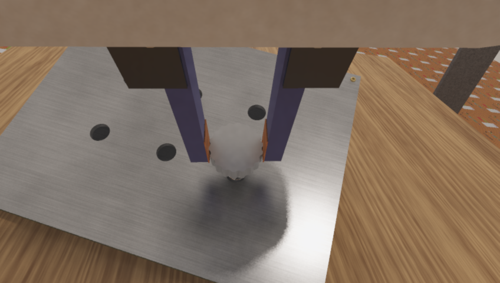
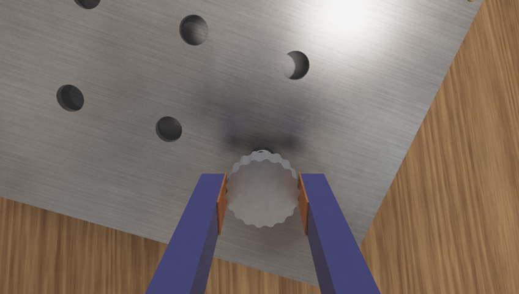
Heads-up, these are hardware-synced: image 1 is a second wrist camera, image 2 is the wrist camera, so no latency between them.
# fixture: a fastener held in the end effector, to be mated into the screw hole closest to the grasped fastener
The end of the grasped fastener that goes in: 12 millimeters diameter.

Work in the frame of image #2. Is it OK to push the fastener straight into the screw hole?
Yes. It's lined up and straight, so push it straight in.
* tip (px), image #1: (236, 171)
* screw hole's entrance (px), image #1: (235, 173)
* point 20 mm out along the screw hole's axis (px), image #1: (235, 160)
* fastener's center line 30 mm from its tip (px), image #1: (236, 152)
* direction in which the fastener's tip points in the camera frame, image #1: [-0.04, 0.44, 0.90]
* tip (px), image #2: (262, 160)
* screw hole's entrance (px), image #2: (262, 158)
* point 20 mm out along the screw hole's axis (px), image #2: (261, 174)
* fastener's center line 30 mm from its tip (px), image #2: (262, 186)
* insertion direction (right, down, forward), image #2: [0.01, -0.31, 0.95]
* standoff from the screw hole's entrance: 0.0025 m
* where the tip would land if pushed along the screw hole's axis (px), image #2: (262, 159)
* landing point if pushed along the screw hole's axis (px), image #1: (236, 173)

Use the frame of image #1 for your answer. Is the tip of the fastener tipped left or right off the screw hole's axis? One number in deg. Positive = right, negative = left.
0
